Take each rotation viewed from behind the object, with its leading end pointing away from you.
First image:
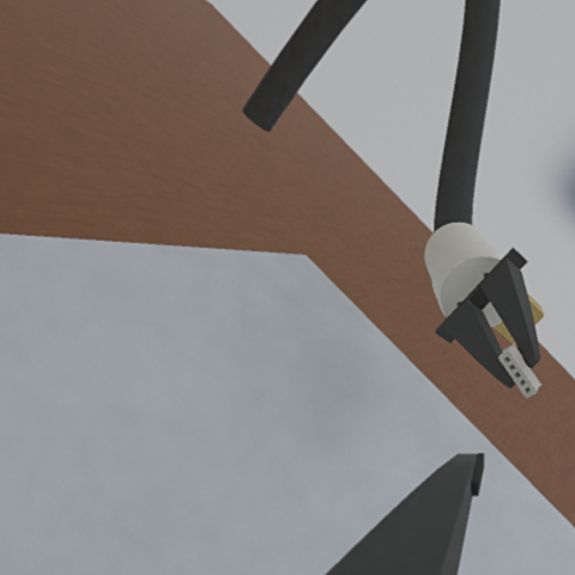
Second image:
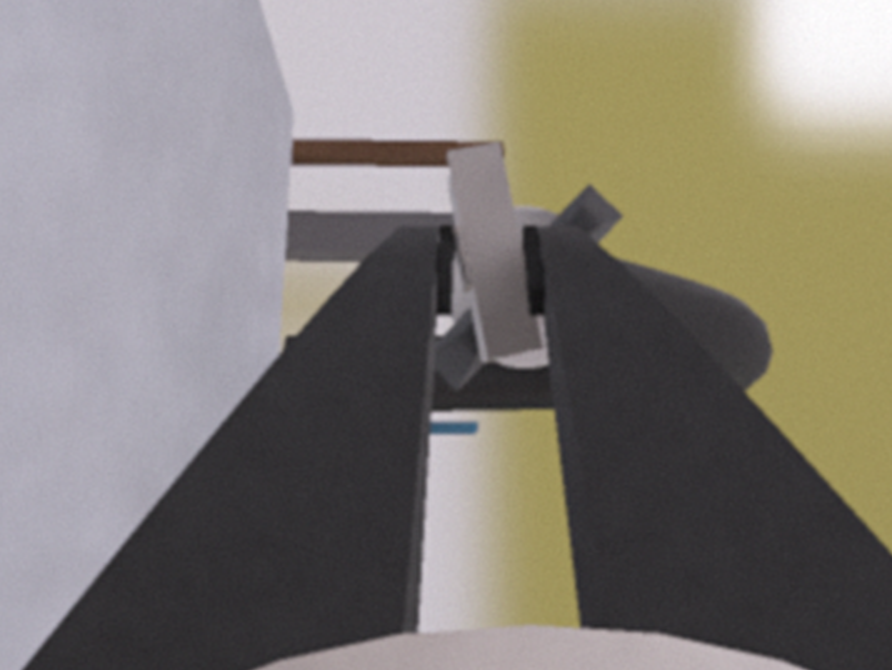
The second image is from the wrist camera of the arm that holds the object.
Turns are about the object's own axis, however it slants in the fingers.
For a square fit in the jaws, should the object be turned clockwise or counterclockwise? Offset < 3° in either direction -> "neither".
clockwise
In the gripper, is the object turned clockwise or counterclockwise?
counterclockwise
